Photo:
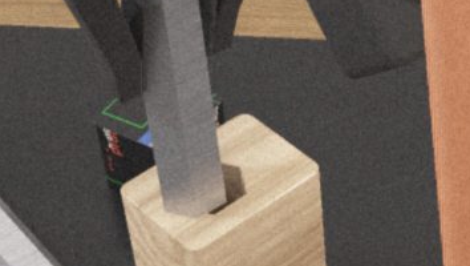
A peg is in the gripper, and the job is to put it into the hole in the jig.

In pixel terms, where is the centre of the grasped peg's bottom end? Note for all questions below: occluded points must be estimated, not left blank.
x=193, y=194

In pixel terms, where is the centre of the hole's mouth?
x=208, y=185

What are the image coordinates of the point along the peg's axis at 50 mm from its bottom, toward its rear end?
x=174, y=74

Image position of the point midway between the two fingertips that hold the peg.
x=167, y=62

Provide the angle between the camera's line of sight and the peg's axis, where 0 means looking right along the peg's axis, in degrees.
46°

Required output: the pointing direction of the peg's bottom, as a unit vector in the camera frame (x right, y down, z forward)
[-0.03, 0.72, 0.69]

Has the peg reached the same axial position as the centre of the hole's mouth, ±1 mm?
Yes

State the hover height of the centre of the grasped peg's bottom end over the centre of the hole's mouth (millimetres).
0.2 mm

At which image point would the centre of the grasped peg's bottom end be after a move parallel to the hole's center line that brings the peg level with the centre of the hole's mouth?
x=193, y=194

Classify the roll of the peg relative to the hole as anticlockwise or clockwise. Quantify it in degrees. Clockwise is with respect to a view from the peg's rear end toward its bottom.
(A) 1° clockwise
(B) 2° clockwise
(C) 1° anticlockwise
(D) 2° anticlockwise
B

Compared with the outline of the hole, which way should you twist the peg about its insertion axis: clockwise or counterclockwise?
Twist it counterclockwise.

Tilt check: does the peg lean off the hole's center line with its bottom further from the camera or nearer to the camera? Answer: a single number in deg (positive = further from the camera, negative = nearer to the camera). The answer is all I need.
0

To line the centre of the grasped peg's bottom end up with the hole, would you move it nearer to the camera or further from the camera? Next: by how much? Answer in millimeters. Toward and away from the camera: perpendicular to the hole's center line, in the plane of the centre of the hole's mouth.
Further, 3.1 mm

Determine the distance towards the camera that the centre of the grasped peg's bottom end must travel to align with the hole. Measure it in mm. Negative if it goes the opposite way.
-3.1
